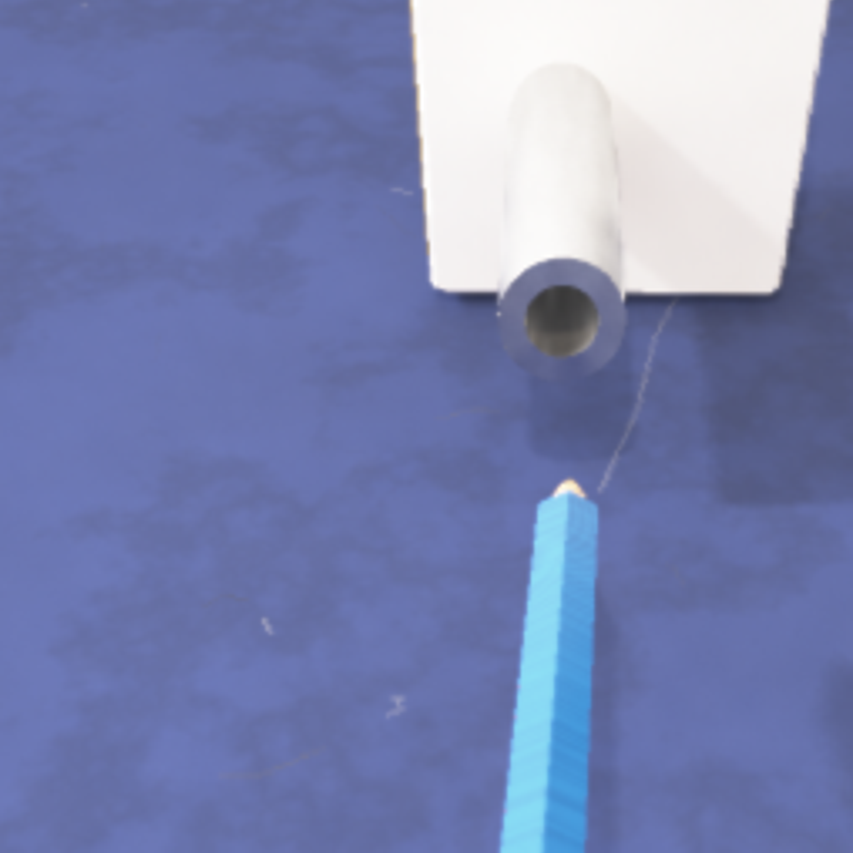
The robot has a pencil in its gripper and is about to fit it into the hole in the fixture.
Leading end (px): [570, 481]
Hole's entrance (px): [561, 322]
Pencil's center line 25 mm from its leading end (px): [563, 578]
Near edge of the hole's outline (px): [561, 285]
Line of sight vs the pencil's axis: 26.8 degrees
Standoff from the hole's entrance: 39 mm
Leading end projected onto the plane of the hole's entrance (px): [568, 329]

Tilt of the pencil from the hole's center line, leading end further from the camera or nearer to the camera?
Further

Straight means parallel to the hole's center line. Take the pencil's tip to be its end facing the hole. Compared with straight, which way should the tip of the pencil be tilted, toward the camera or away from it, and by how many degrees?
Toward the camera, 9.0°

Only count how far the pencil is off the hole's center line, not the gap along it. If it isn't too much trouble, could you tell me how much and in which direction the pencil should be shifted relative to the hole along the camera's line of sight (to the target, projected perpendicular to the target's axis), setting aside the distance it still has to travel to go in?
1 mm toward the camera

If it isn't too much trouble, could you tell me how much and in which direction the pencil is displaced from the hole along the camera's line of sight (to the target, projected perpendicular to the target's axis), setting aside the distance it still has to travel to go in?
1 mm away from the camera

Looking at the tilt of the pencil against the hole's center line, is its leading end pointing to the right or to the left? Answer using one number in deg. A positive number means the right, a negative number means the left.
+2.4
